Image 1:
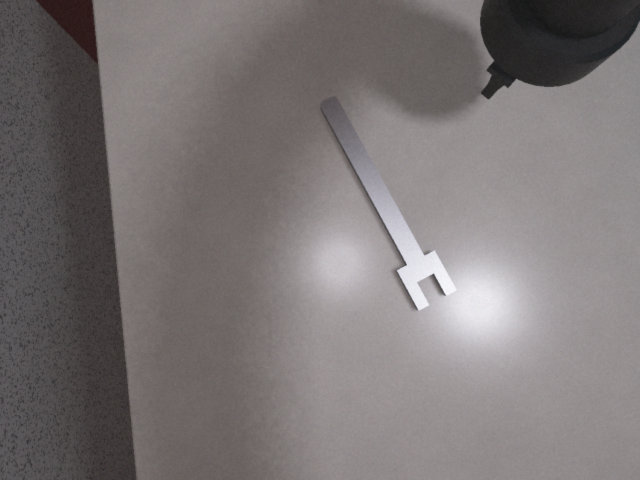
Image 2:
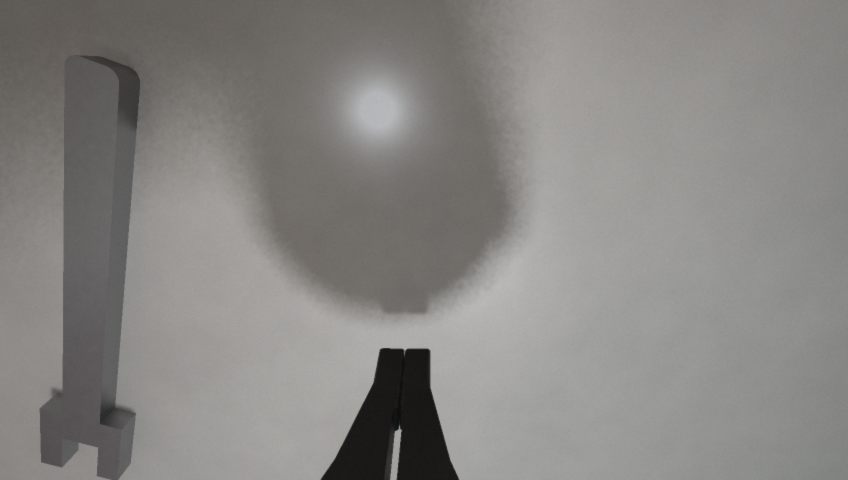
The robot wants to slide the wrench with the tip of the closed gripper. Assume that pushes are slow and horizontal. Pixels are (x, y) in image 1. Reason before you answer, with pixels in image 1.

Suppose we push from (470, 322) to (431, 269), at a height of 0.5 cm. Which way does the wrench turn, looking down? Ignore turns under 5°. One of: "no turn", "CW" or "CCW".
Center of mass: (385, 207)
The line of the push goes through the center of mass.
That leaves almost no lever to turn it.
Answer: no turn
